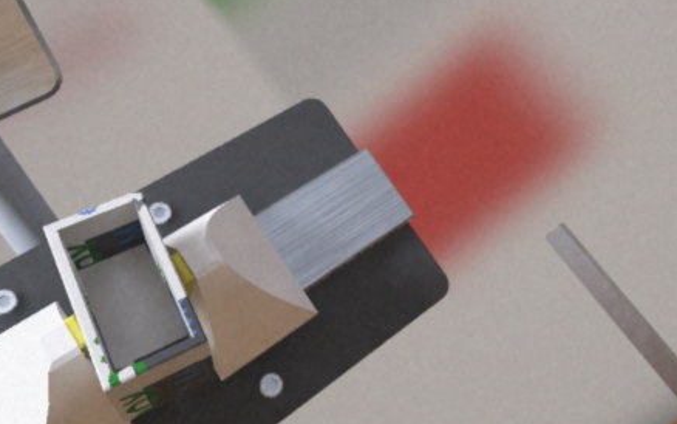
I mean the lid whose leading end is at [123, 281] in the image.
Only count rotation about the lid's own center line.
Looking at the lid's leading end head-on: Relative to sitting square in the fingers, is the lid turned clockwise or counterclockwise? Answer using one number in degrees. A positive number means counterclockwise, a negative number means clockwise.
-9
